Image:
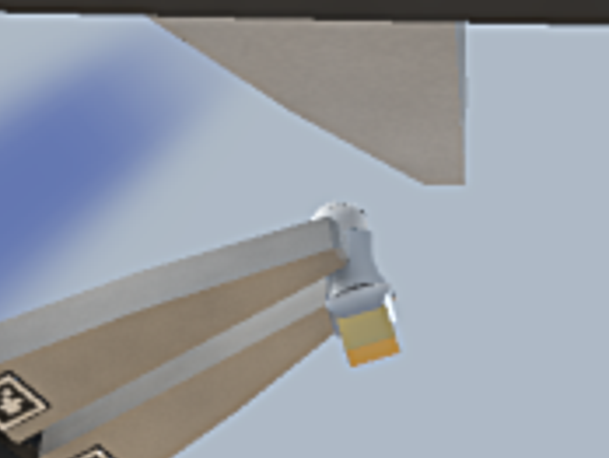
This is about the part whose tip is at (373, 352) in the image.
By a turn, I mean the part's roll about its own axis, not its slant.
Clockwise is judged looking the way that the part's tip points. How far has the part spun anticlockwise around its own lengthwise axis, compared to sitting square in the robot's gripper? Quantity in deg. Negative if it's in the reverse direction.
+16
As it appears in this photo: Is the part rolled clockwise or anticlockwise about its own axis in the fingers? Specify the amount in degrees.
Clockwise, 16 deg
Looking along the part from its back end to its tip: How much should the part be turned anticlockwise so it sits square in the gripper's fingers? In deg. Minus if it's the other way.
-16
